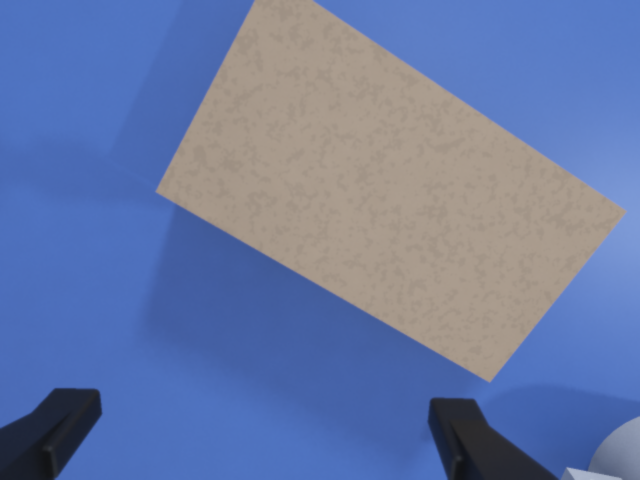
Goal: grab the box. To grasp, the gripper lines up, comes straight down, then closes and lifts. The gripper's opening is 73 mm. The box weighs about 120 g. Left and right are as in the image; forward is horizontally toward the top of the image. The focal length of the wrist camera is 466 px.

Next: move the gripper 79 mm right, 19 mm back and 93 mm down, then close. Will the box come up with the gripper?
No

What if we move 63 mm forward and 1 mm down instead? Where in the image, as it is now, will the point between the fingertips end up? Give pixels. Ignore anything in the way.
(256, 113)

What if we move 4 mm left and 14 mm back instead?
(249, 457)
